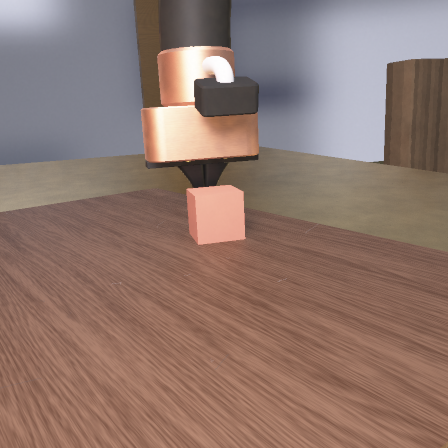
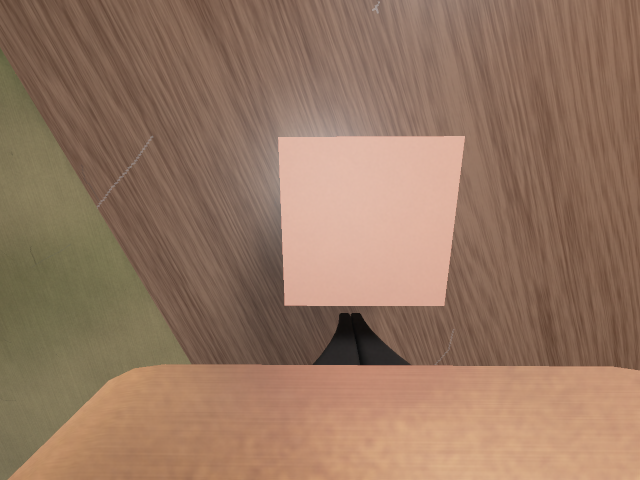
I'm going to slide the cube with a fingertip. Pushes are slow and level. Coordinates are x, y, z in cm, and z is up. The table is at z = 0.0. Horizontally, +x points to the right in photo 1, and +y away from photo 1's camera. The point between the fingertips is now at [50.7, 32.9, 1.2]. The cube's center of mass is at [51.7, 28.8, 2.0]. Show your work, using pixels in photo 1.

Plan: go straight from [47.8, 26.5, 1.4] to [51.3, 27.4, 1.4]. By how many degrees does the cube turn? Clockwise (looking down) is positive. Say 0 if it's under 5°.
Center of mass: [215, 213]
Path: [167, 229] to [210, 225]
Looking along the push, its line passes 1.3 cm right of the center of mass.
Pushing on the right turns it counterclockwise.
Answer: -25
